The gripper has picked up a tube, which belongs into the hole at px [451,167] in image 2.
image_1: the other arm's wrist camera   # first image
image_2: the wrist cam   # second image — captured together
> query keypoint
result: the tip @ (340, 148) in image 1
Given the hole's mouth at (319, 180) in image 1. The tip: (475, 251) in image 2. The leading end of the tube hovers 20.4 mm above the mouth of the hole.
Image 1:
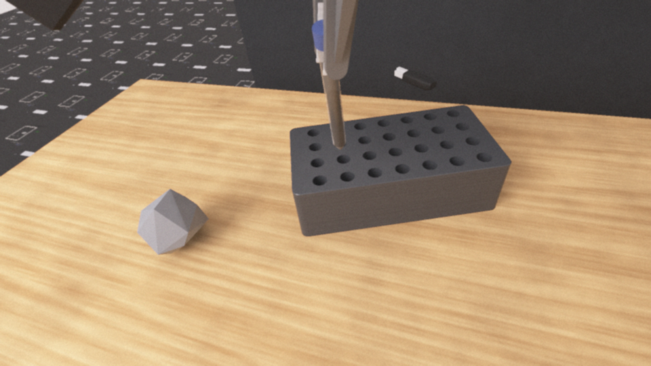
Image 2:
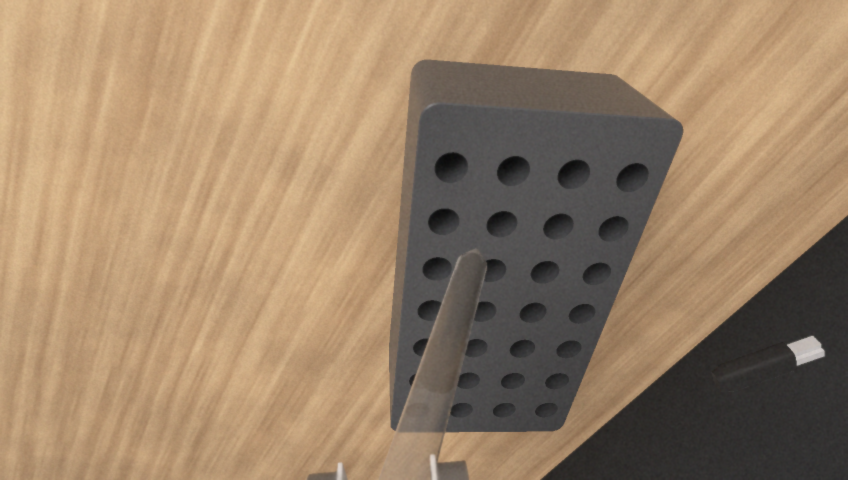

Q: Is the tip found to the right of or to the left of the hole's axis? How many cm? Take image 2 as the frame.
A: 0.05 cm right
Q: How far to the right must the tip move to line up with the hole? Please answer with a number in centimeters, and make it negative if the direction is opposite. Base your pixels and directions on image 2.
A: -0.05
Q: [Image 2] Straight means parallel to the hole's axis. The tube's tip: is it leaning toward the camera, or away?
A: away
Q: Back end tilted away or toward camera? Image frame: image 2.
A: toward
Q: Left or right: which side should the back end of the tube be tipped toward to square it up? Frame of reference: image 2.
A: Right
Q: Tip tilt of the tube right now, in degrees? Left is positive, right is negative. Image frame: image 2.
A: -16.2°
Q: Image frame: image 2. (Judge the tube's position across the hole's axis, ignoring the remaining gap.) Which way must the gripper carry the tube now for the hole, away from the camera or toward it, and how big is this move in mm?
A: Toward the camera, 18.5 mm.
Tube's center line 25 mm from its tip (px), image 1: (337, 126)
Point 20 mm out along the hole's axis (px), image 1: (316, 158)
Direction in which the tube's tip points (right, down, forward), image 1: [0.10, 0.46, 0.88]
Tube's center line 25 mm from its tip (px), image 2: (460, 300)
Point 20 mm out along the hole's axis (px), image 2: (460, 200)
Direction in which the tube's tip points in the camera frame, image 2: [0.24, -0.48, 0.84]
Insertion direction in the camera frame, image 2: [-0.07, -0.57, 0.82]
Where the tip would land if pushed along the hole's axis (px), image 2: (466, 215)
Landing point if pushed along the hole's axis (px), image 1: (342, 170)
